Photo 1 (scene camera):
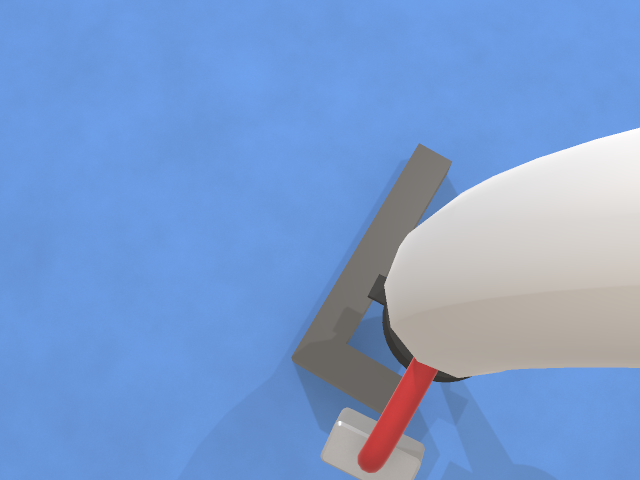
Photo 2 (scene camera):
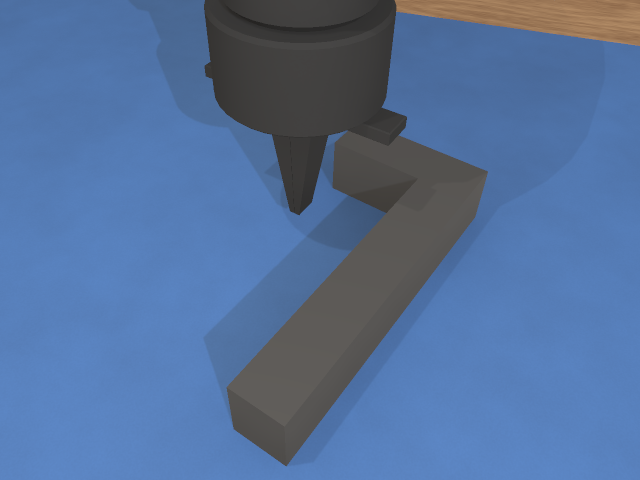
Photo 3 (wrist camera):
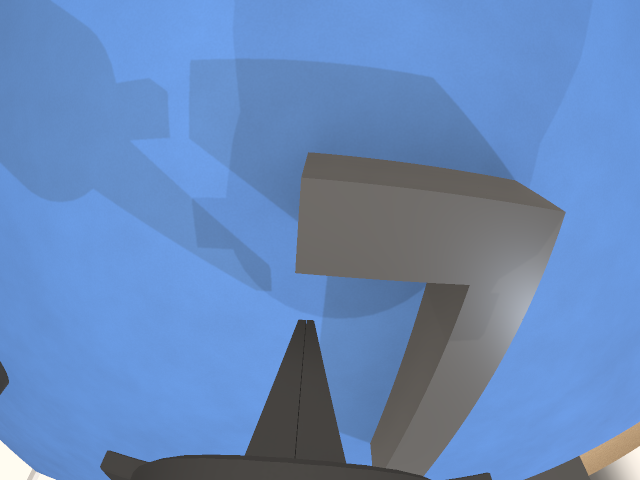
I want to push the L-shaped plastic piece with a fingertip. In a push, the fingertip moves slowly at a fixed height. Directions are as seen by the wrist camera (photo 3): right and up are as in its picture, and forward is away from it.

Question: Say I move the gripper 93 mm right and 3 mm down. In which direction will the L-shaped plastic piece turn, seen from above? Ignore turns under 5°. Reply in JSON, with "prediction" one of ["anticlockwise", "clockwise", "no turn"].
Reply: {"prediction": "clockwise"}
